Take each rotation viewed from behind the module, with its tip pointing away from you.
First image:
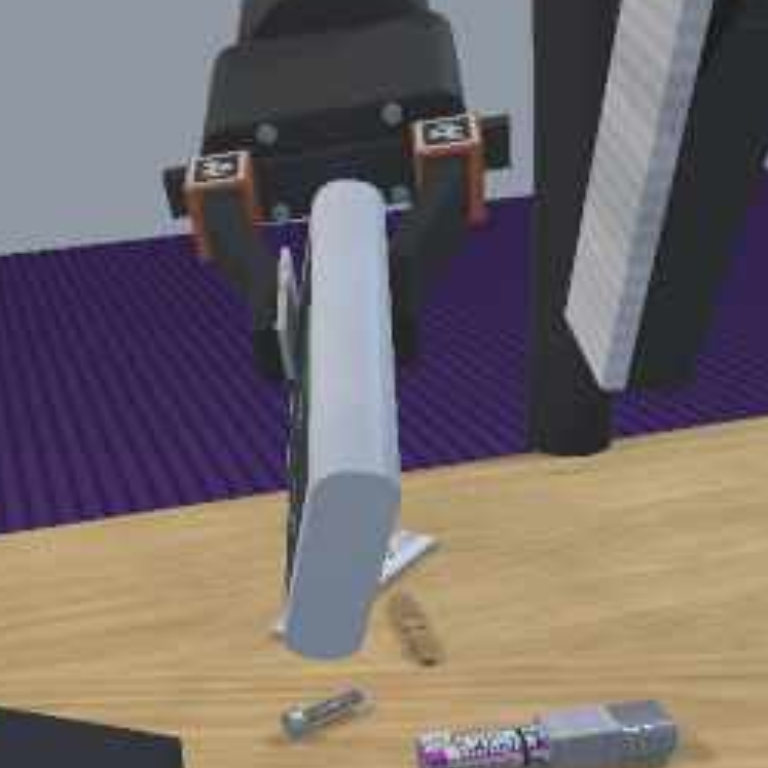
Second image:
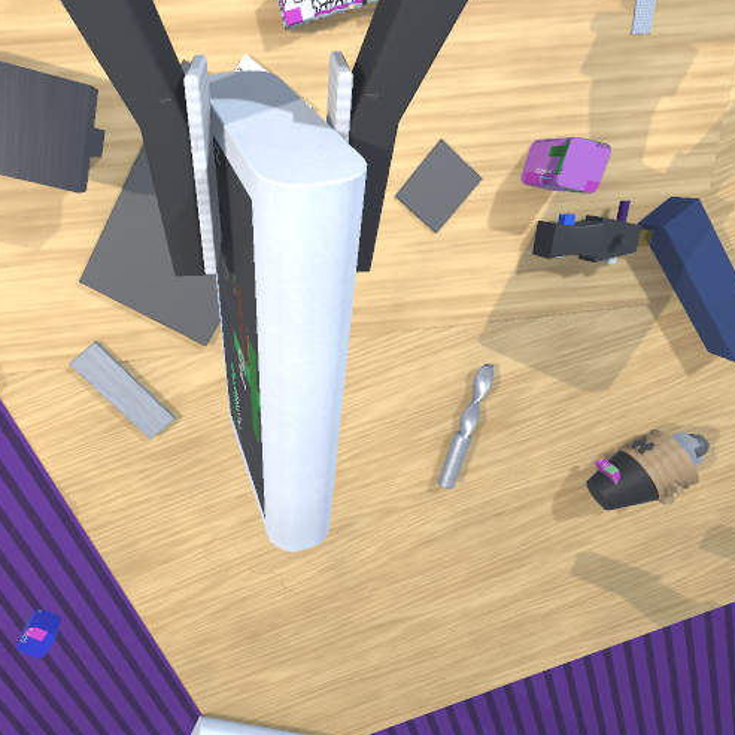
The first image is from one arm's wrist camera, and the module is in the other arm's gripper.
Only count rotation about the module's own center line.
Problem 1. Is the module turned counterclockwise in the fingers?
Yes

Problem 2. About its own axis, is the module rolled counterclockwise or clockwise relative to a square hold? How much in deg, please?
Counterclockwise, 16°
